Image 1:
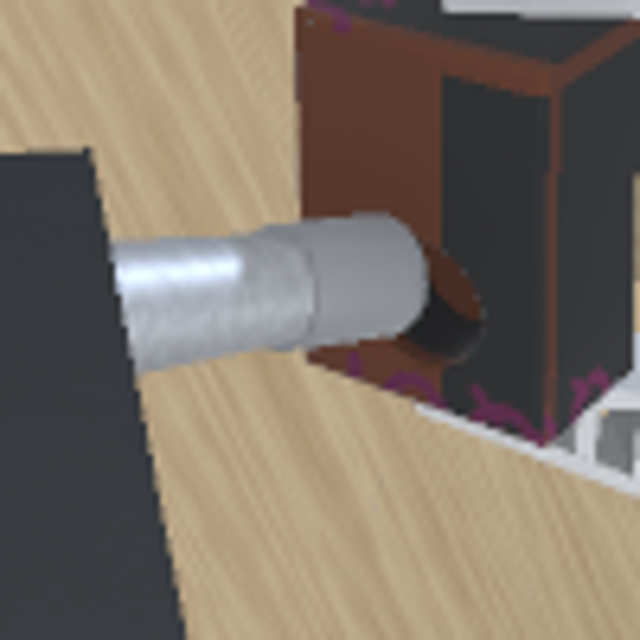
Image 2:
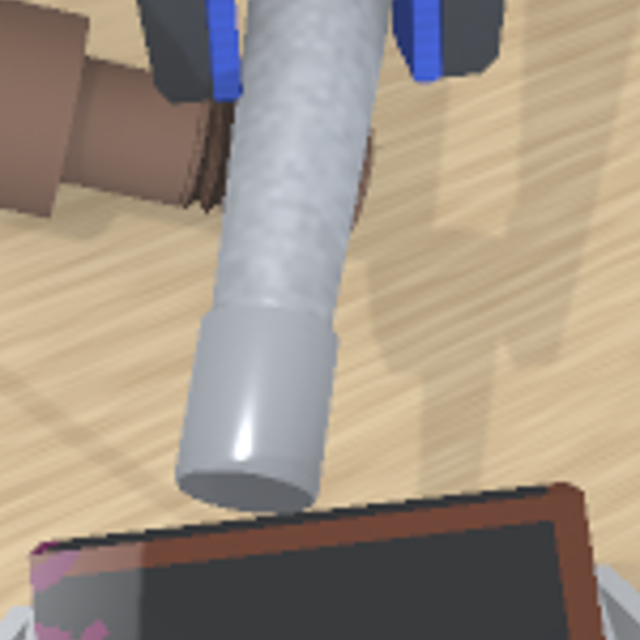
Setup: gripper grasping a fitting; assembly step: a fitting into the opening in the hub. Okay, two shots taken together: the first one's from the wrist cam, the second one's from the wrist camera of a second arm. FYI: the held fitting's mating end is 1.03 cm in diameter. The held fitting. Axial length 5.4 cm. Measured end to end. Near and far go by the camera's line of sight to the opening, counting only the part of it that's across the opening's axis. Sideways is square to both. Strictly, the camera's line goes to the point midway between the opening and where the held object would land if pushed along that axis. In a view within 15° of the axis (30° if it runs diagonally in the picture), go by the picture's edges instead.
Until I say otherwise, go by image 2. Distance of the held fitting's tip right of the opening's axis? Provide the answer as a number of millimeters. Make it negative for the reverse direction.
3.6
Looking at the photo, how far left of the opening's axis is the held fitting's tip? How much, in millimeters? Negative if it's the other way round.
-3.6
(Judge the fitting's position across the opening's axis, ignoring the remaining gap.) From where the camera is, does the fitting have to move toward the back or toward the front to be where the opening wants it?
front
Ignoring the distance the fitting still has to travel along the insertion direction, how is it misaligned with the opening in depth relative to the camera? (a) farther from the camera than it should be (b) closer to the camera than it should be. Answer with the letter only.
a
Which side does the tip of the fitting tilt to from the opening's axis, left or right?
left
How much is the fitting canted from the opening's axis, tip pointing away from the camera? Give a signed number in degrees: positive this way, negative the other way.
-13
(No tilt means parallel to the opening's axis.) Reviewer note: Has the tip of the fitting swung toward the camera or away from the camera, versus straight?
The tip has swung 13° toward the camera.
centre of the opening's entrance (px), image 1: [419, 305]
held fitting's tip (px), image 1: [385, 274]
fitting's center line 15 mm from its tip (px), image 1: [251, 291]
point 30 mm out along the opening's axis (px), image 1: [199, 469]
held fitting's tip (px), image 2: [245, 493]
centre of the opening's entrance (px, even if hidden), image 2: [197, 531]
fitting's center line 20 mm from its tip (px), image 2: [284, 239]
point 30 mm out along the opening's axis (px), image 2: [153, 112]
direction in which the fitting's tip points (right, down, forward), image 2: [-0.13, 0.92, -0.38]
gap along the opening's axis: 2.4 mm
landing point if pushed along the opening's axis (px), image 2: [248, 526]
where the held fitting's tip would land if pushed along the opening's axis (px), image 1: [401, 263]
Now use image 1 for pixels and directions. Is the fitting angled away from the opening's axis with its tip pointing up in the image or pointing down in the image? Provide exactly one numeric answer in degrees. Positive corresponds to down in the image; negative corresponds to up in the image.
20
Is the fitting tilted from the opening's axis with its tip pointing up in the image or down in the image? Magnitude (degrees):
20° down
